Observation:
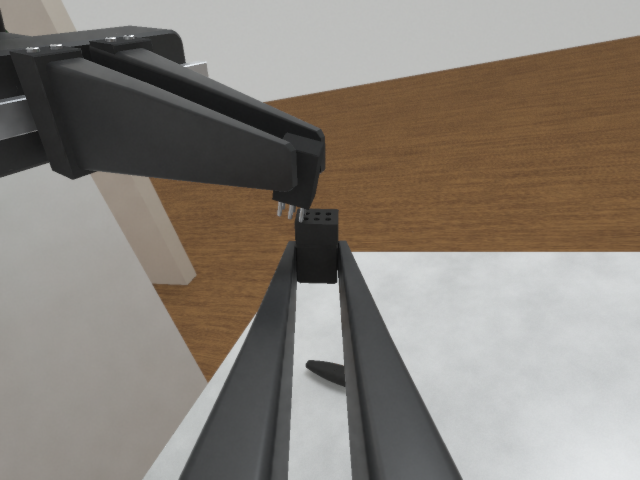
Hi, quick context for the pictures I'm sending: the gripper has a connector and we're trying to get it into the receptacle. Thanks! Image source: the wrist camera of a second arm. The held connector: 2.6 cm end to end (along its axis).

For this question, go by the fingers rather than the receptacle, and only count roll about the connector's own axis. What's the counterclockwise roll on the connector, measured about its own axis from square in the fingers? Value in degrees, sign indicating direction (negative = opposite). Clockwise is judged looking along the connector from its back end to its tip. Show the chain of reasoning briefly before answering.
Across its tip, its midline runs from x=279, y=211 to x=303, y=217
Square in the fingers, that would run from x=282, y=208 to x=301, y=220
So it's rolled about 24° counterclockwise
Final answer: 24

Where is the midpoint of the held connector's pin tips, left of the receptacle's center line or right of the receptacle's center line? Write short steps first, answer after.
Tip at x=291, y=214, receptacle at x=317, y=216
Gap along the axis ≈ 1.3 mm
Pushed straight in, it lands at x=291, y=218
Its miss has a component of 25.3 px left
Scale that way ≈ 3.15 px/mm
Offset = 25.3 / 3.15 = 8.0 mm
Final answer: left

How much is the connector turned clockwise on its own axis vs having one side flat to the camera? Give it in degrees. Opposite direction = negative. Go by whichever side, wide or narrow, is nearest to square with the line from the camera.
11

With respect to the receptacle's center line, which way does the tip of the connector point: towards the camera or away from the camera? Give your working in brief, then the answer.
If it were straight, the connector would be seen about 61° from end-on
It's seen about 50° from end-on
Its back end leans 61 - 50 = 11° towards the camera, so its tip points away from the camera
Final answer: away

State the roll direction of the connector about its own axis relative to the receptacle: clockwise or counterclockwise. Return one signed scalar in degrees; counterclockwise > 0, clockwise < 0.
-10
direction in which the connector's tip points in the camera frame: [-0.16, 0.72, 0.67]
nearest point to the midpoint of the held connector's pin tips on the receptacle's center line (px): x=317, y=212
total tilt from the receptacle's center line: 14°
